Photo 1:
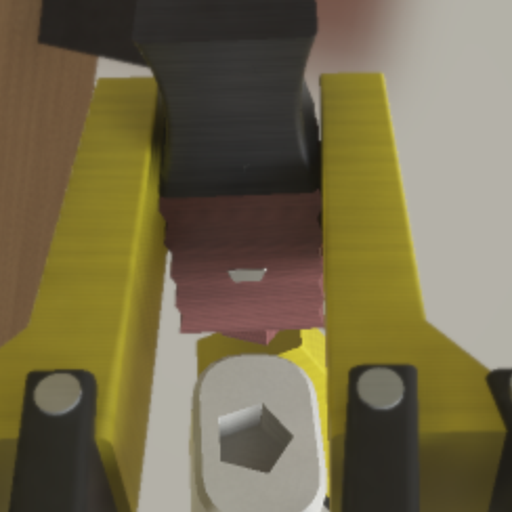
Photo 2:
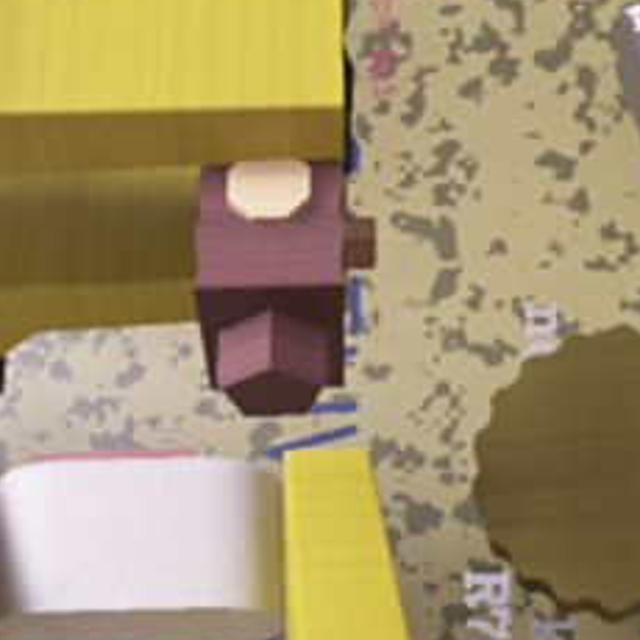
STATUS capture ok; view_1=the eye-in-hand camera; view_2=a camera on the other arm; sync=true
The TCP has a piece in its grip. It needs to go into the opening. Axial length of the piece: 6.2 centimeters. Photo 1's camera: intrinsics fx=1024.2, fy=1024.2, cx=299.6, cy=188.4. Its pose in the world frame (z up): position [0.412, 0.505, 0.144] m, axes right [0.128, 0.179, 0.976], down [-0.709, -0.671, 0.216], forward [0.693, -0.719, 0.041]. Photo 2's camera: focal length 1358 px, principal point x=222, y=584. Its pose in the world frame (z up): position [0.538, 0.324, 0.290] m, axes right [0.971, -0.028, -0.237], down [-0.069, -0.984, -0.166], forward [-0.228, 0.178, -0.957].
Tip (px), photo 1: x=254, y=316
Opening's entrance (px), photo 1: x=253, y=437
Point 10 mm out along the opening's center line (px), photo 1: x=258, y=404
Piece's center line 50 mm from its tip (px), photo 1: x=233, y=73
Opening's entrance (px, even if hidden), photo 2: x=131, y=489
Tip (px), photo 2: x=272, y=395
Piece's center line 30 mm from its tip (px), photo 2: x=274, y=174
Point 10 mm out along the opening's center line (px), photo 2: x=130, y=404
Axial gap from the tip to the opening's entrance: 10.4 mm
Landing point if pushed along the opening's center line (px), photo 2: x=276, y=484
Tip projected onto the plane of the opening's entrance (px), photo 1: x=249, y=352
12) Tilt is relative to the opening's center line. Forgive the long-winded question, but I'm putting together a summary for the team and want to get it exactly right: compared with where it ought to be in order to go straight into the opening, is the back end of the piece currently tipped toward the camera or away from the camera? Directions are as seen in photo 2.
Away
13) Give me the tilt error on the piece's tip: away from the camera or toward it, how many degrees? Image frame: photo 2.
Toward the camera, 7°
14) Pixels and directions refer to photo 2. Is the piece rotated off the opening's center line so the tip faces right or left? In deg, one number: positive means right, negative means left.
-3
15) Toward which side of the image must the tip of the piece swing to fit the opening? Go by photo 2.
Right
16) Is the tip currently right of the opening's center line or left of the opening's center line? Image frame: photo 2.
Right
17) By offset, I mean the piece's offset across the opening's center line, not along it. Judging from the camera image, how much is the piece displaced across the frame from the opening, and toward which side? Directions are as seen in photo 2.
15.9 mm toward the right
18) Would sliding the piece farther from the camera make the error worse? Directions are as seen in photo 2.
No
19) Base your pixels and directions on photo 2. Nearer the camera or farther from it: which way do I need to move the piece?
Farther from it.
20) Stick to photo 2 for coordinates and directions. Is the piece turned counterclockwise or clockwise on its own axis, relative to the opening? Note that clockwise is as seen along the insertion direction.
Clockwise
